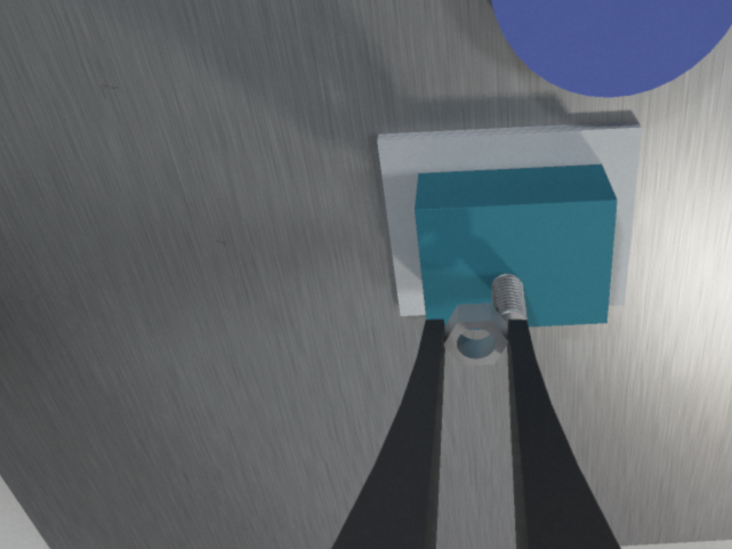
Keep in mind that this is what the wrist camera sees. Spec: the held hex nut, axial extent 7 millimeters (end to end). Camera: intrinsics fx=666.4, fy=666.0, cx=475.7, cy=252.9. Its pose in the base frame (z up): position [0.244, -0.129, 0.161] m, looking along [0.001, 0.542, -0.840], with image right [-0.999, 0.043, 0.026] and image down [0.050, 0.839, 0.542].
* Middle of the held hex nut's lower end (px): [476, 324]
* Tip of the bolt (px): [511, 324]
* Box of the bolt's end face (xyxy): [494, 311, 527, 336]
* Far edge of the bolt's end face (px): [511, 336]
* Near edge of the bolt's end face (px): [510, 311]
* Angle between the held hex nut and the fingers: 0 deg
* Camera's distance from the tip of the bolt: 15.7 cm
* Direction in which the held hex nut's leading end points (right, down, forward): [0.00, -0.54, 0.84]
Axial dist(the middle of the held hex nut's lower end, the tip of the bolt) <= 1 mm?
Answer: Yes
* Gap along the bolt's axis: 0 mm
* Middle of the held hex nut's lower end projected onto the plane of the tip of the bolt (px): [476, 323]
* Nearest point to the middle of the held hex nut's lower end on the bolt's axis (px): [511, 325]
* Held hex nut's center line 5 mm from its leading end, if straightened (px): [476, 338]
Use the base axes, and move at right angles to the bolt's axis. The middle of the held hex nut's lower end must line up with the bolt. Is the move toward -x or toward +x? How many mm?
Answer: 8 mm -x
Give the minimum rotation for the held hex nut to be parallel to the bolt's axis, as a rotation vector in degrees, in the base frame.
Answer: [0, -1, 0]
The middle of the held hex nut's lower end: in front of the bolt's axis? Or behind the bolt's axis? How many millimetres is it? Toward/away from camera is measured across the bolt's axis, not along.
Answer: 1 mm in front
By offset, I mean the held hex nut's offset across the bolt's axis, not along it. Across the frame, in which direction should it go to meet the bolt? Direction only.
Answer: right
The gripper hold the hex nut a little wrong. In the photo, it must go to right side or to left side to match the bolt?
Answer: Right side
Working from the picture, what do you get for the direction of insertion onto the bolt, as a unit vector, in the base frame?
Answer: [0.00, 0.00, -1.00]
